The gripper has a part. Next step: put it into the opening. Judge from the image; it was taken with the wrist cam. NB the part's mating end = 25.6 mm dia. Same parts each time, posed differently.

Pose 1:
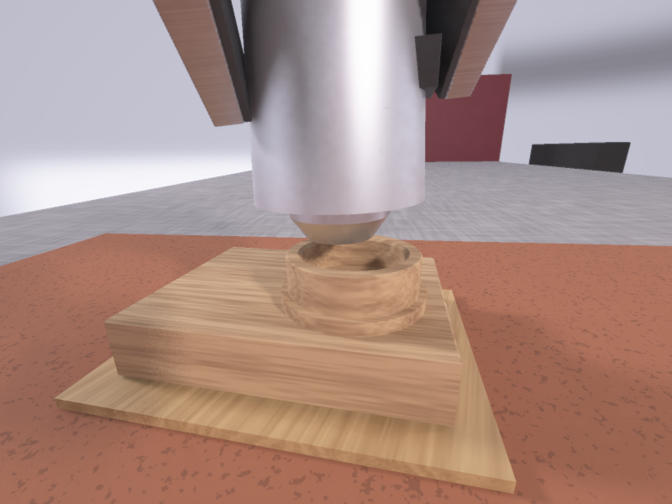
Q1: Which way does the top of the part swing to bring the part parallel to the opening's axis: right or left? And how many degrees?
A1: right, 1 degree
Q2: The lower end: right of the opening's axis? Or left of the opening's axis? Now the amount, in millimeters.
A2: left, 4 mm
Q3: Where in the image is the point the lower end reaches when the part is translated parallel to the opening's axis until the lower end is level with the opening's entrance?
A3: [340, 255]

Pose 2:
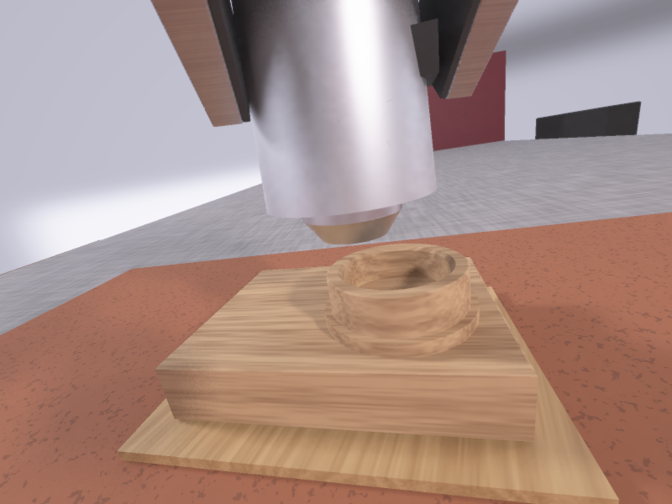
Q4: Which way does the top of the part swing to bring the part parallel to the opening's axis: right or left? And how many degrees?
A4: 0 degrees
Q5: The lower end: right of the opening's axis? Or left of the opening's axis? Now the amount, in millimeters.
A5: left, 10 mm
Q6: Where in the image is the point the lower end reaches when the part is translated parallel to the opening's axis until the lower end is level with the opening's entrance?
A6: [359, 270]

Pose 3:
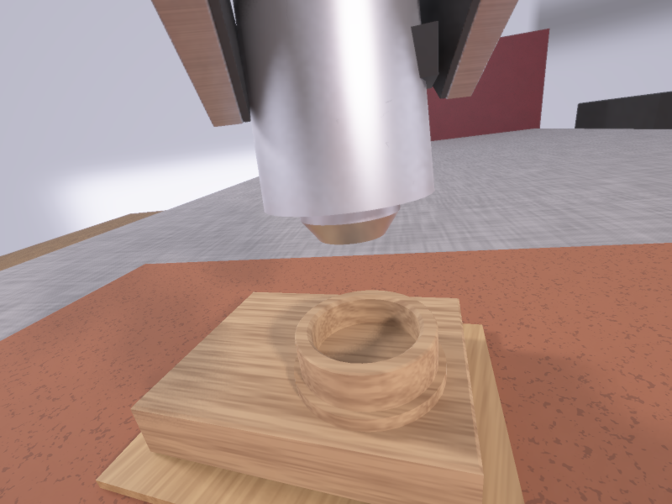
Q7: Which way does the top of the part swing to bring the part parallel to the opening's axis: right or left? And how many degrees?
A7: 0 degrees
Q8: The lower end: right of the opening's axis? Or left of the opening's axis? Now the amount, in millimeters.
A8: left, 1 mm
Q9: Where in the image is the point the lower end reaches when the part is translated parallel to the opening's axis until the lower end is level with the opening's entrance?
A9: [360, 310]

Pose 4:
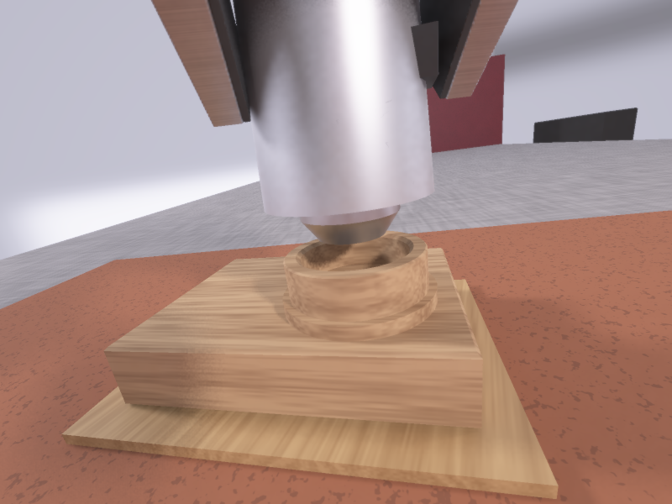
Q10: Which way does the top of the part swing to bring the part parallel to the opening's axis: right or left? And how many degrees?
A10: 0 degrees
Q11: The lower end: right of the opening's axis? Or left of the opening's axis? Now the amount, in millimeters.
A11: 0 mm
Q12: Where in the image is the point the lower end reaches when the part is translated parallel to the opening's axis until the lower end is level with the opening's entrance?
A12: [353, 249]

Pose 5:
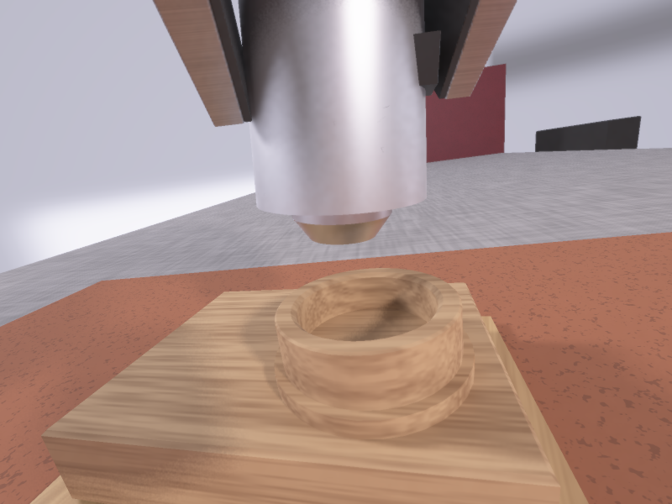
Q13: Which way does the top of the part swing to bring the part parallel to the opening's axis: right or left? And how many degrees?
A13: left, 4 degrees
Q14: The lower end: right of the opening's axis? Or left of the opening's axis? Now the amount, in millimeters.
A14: left, 3 mm
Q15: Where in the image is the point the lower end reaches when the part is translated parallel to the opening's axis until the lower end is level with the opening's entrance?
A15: [347, 268]

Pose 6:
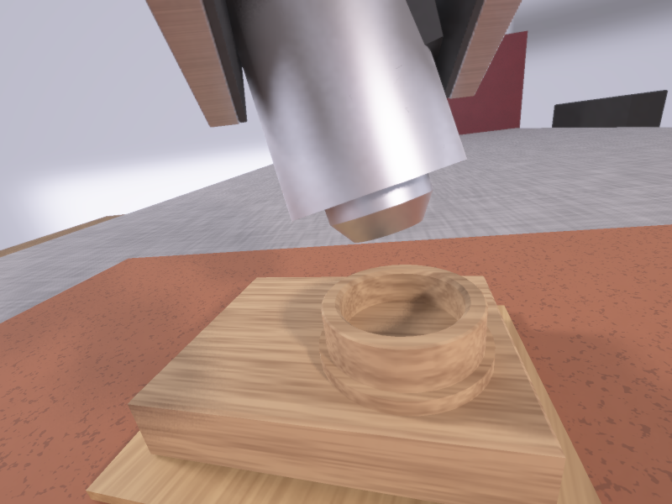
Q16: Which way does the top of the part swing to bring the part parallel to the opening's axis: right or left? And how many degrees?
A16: right, 14 degrees
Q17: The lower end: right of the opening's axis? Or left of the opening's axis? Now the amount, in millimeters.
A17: left, 2 mm
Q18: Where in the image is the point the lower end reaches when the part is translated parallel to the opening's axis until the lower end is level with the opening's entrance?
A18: [390, 283]

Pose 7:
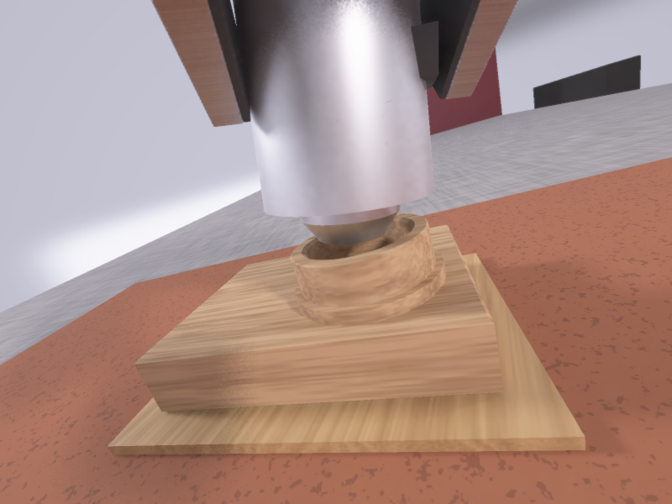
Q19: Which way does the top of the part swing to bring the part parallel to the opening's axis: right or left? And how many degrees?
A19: left, 8 degrees
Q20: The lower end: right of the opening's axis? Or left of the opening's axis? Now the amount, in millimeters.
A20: left, 1 mm
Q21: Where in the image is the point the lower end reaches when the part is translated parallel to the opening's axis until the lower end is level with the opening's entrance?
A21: [353, 239]

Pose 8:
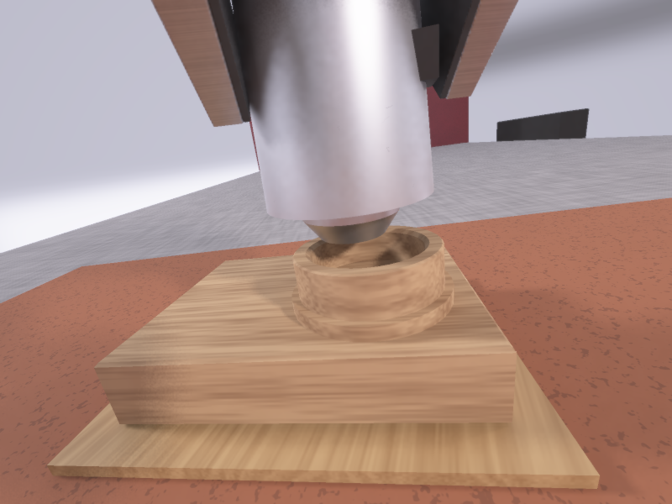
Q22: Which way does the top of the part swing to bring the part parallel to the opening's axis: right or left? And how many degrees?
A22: 0 degrees
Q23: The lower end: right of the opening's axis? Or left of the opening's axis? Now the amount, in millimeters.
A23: left, 3 mm
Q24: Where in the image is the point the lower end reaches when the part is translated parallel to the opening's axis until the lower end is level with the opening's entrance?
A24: [354, 240]
